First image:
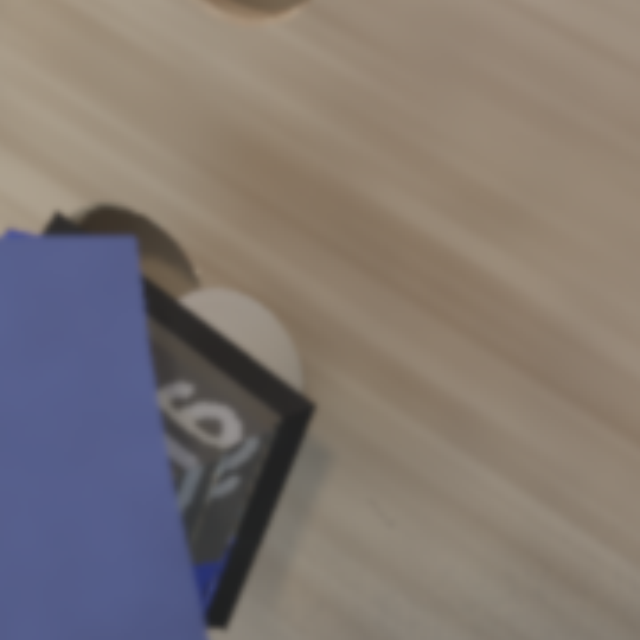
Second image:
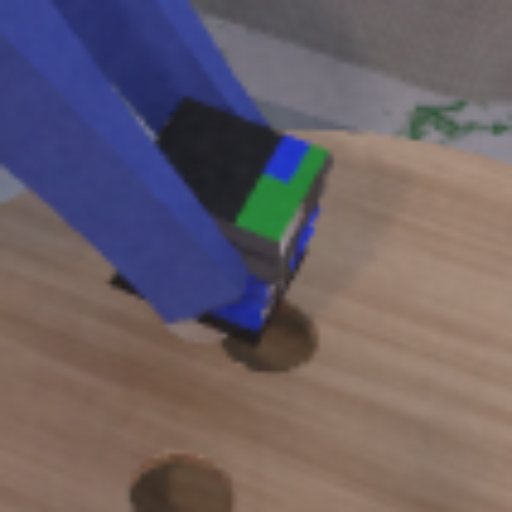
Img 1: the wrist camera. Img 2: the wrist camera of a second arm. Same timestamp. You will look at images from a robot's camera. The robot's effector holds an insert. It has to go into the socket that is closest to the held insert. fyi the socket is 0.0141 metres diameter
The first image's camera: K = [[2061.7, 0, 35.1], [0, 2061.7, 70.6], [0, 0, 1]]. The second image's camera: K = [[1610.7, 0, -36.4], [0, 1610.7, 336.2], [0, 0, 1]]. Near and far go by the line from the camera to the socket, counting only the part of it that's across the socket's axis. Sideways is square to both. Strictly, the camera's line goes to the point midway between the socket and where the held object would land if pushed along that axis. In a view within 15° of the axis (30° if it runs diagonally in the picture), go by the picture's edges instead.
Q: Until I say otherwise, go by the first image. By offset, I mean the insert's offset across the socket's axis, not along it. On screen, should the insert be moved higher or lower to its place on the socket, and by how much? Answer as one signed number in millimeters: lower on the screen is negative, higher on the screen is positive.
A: +8.5 mm
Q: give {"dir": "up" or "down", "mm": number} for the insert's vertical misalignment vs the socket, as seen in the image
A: {"dir": "down", "mm": 8.5}
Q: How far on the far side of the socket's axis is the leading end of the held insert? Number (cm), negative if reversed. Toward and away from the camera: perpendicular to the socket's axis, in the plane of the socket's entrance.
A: -0.63
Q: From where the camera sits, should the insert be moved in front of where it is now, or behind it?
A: behind
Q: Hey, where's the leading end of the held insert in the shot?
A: (235,369)
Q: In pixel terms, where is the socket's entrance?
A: (126,298)
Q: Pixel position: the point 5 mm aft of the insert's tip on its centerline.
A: (191,392)
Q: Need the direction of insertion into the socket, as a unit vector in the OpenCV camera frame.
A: [0.63, -0.28, 0.72]
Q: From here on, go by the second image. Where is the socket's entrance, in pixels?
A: (267,334)
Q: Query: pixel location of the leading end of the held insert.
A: (199,310)
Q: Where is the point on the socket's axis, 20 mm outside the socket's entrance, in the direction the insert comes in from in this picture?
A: (284,241)
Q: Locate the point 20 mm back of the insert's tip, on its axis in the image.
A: (217,225)
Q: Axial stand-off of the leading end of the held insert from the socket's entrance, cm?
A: 0.10 cm
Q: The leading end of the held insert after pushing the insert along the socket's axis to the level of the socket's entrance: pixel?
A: (199,315)
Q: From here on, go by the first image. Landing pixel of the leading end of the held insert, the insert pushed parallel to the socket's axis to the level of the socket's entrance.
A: (243,364)
